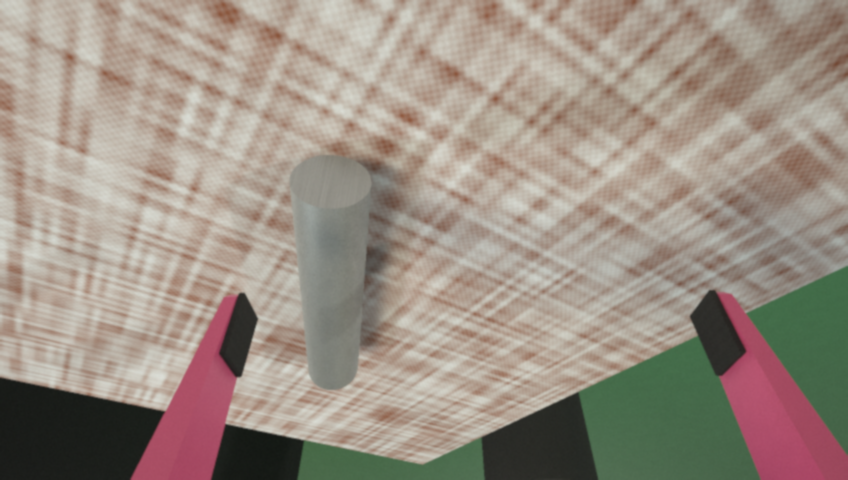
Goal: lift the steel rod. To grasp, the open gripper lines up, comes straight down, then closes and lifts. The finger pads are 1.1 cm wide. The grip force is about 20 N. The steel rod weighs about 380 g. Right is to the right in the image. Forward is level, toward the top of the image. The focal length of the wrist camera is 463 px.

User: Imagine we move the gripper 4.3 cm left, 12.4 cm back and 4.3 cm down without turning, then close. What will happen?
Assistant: The fingers miss it, and close on air.
